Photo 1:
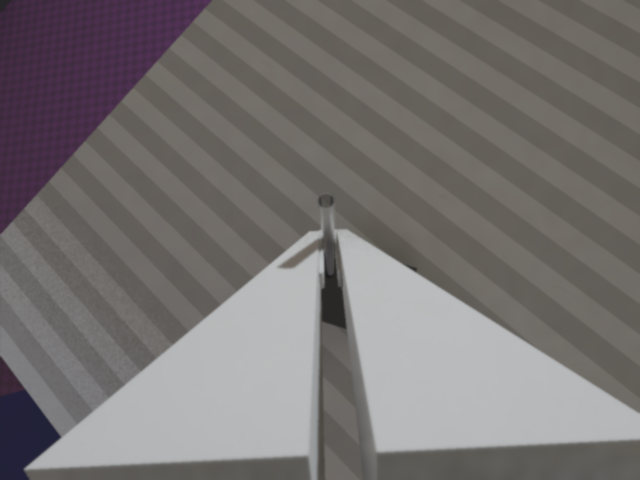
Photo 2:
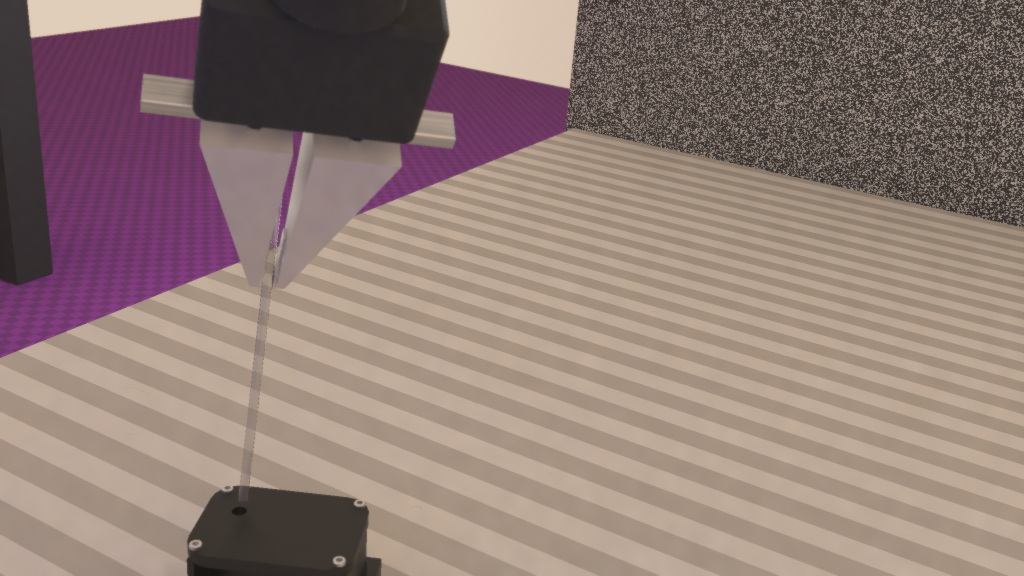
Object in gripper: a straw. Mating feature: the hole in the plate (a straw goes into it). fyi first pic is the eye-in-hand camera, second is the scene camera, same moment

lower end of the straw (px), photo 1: (330, 272)
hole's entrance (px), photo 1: (329, 273)
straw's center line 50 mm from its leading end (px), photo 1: (329, 261)
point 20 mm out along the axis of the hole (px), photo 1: (325, 271)
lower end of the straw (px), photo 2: (243, 499)
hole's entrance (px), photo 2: (239, 511)
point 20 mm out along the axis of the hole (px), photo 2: (238, 473)
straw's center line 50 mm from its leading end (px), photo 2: (254, 398)
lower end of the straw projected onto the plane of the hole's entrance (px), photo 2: (243, 510)
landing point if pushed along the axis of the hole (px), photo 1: (331, 272)
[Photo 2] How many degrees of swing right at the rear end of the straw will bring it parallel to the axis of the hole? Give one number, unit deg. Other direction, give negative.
-6
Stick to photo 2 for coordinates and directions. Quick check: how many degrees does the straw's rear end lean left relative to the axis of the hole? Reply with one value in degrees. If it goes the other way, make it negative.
-6
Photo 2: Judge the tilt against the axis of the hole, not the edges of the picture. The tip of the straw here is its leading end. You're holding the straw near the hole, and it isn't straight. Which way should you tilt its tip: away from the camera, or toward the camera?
away
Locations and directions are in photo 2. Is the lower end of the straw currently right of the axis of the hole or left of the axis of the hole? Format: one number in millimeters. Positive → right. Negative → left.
2
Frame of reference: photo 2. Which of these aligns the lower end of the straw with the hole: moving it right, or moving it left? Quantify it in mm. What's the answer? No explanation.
left, 2 mm
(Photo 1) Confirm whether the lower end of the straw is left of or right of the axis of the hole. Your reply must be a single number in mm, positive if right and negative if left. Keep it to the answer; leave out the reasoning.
2
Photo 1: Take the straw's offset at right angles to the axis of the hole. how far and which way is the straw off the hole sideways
2 mm right
